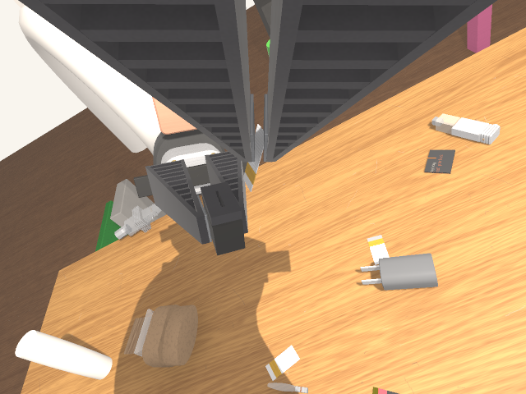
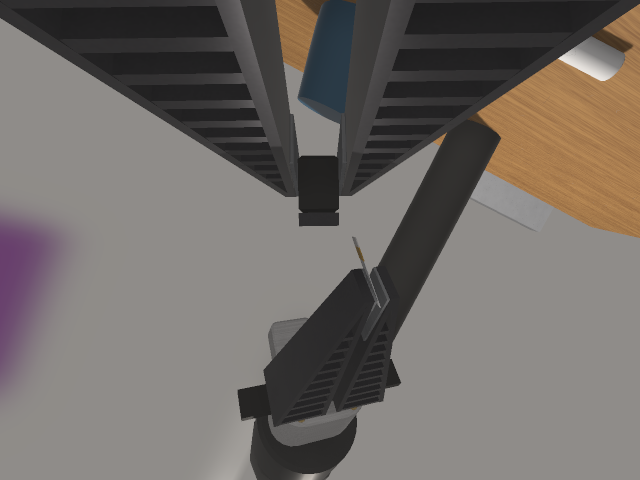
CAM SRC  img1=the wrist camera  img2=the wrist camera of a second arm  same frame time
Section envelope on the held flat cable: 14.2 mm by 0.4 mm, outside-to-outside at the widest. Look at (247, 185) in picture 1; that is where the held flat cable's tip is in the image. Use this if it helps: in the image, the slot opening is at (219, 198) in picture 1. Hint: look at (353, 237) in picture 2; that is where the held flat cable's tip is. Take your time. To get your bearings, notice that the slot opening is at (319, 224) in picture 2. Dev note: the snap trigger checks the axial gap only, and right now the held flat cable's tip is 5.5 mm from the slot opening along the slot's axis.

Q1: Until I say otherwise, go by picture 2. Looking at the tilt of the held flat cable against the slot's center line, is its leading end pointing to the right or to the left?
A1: Left

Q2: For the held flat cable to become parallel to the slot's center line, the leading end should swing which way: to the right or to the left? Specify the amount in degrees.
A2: Right, 19 degrees

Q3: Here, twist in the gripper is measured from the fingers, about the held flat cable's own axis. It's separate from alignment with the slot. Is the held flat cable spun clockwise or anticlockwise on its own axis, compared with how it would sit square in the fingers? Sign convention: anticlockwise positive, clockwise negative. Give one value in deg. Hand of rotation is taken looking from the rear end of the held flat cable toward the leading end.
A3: 18

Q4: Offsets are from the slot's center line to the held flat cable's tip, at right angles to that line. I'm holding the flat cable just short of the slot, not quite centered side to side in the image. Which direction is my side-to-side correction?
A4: Leftward.

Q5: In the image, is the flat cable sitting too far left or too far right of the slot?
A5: Right

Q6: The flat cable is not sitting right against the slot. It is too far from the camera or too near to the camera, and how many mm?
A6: Too far from the camera, by 2.5 mm.

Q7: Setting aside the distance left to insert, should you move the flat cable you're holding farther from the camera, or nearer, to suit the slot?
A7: Nearer
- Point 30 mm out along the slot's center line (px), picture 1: (211, 144)
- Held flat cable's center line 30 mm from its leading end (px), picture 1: (262, 129)
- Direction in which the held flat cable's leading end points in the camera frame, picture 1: [-0.26, 0.86, 0.44]
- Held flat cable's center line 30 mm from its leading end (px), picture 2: (377, 304)
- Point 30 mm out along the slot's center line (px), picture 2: (320, 296)
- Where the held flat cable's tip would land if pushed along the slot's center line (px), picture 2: (353, 224)
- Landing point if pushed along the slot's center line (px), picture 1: (247, 194)

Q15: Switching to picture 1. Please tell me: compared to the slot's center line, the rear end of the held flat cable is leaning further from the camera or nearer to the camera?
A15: Further
